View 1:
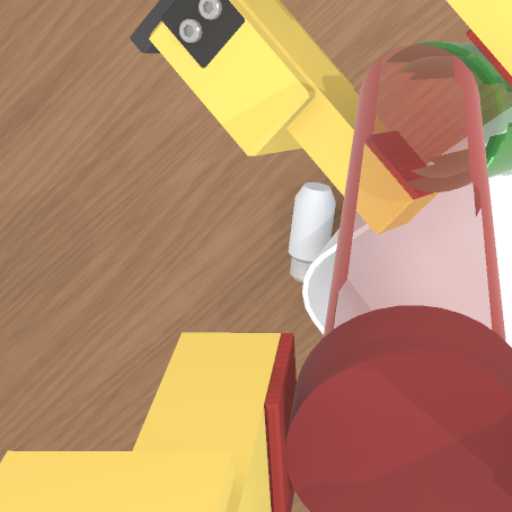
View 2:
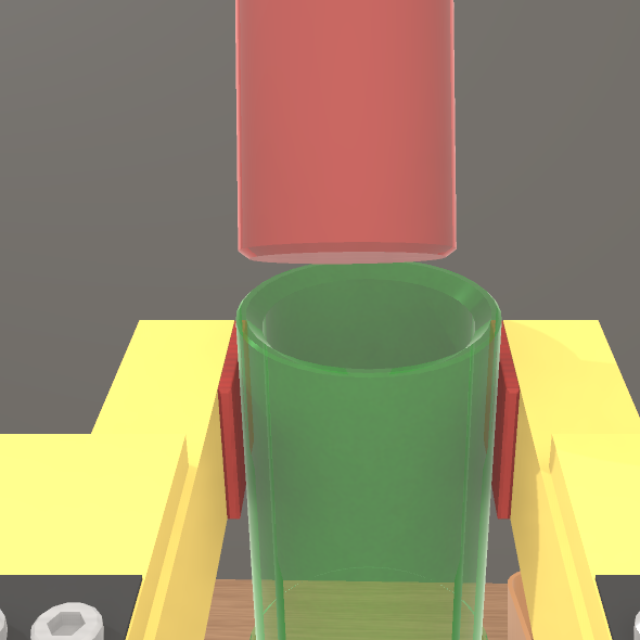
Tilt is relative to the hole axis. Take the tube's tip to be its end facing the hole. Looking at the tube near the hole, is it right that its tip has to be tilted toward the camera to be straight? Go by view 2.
No
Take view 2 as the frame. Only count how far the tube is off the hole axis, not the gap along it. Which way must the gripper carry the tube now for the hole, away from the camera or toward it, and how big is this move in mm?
Away from the camera, 3 mm.
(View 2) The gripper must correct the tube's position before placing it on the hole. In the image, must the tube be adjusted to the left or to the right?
To the right
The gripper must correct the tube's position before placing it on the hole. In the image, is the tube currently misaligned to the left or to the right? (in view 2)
To the left
